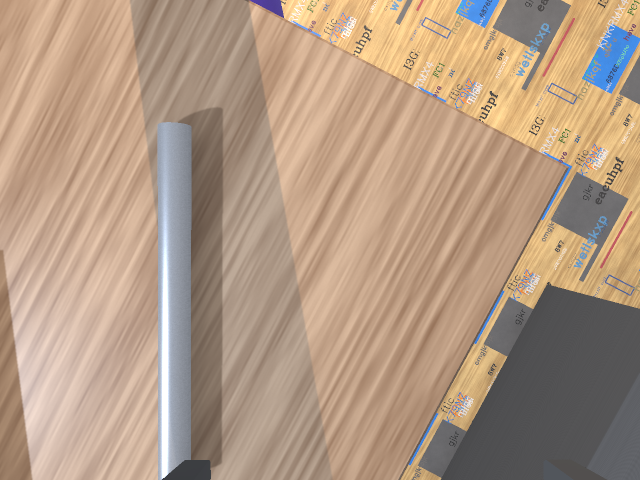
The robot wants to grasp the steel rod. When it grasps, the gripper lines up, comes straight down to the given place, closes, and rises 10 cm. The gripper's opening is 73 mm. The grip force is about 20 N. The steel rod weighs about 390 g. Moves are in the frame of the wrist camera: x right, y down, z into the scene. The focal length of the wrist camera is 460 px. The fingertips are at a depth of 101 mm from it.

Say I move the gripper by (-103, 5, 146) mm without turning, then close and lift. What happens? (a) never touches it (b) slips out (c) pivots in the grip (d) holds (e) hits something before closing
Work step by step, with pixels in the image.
Open fingertips: (84, 343) and (219, 343)
Their height above the table: 20 mm
Way in: clear.
Between the pads: nothing. They close 2 mm short of it.
Answer: a

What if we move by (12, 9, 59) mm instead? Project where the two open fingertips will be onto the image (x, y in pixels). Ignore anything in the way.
(285, 409) and (495, 409)

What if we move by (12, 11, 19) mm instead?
(274, 476) and (555, 476)

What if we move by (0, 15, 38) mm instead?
(240, 457) and (481, 457)

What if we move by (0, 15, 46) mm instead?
(244, 445) and (473, 445)

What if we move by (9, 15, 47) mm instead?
(273, 443) and (500, 442)

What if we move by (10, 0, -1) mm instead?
(257, 472) and (594, 472)

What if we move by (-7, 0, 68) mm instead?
(235, 378) and (434, 377)
